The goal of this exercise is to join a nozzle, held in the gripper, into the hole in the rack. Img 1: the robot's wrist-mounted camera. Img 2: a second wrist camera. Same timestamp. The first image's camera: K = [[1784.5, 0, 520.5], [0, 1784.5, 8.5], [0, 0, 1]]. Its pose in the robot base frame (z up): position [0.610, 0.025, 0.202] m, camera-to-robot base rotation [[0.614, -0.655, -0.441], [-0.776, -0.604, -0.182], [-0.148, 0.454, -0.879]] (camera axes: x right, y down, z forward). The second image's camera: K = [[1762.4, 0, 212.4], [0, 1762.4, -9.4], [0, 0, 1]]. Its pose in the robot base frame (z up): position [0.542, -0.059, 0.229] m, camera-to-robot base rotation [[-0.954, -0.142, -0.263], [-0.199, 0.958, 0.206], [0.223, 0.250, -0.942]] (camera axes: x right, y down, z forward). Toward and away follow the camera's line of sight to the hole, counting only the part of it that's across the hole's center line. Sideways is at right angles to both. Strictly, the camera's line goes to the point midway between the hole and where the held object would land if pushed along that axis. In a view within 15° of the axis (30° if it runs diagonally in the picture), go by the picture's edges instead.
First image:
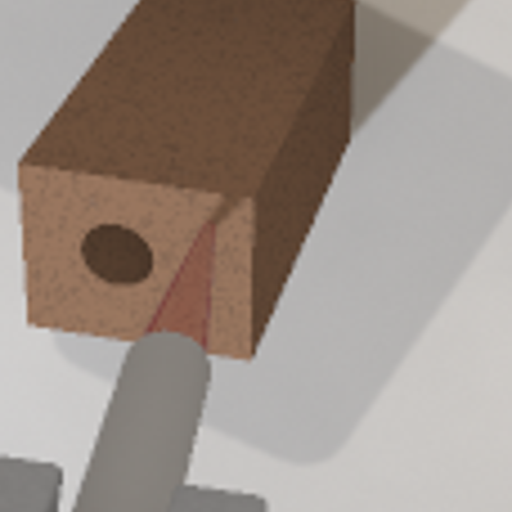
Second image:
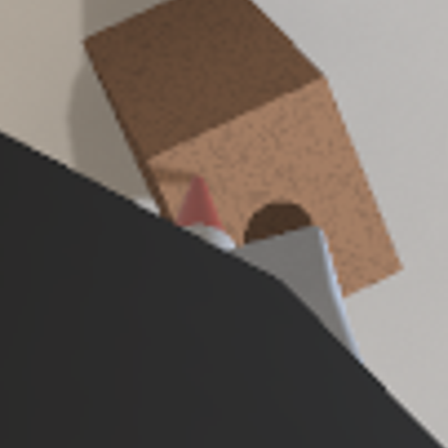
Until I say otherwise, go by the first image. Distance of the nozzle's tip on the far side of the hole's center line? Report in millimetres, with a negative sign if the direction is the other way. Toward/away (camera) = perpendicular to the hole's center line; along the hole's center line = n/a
-9.9

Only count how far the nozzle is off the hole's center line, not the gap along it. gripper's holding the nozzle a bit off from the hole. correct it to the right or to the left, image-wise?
to the left

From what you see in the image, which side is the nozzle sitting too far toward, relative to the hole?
The right

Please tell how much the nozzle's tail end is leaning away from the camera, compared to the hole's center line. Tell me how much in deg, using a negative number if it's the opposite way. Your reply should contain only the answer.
-12.6

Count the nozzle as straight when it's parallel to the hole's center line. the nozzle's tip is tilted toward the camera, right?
no

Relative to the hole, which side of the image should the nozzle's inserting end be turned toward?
Right
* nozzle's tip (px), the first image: (209, 226)
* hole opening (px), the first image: (117, 255)
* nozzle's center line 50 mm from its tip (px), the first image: (130, 495)
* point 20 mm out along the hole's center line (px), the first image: (48, 369)
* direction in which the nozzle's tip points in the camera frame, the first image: [-0.04, -0.32, 0.95]
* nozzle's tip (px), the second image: (197, 180)
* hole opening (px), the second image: (279, 235)
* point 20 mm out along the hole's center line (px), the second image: (329, 308)
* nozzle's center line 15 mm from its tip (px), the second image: (198, 219)
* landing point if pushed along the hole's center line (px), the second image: (197, 179)
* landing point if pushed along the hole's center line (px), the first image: (210, 225)
